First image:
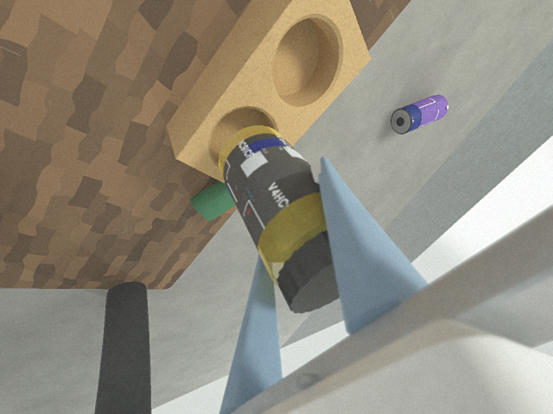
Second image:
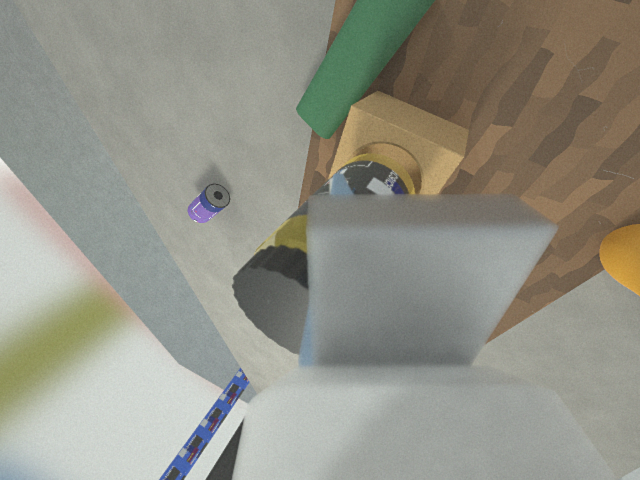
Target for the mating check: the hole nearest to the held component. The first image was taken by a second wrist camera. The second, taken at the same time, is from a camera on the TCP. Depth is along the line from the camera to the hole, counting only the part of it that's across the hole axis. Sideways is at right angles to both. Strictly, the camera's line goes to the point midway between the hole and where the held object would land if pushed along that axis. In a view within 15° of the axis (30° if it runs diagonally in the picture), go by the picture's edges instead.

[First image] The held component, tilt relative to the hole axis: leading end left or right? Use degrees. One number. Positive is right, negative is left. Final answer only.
0

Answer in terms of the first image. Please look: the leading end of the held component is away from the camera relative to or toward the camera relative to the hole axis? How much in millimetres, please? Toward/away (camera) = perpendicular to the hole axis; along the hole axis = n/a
0.9 mm away

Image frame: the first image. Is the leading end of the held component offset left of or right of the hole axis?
Left
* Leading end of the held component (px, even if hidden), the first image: (252, 158)
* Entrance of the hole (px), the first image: (245, 144)
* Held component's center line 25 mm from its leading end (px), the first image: (267, 178)
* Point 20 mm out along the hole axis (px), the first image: (255, 157)
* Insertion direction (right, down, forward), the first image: [-0.43, -0.66, 0.62]
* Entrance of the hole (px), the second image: (380, 183)
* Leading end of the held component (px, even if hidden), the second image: (373, 192)
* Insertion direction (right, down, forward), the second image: [0.45, -0.57, 0.69]
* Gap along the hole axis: 18.0 mm
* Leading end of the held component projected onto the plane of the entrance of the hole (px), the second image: (381, 180)
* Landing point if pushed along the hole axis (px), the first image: (244, 146)

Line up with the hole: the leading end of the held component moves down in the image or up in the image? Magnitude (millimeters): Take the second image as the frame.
2.1 mm down
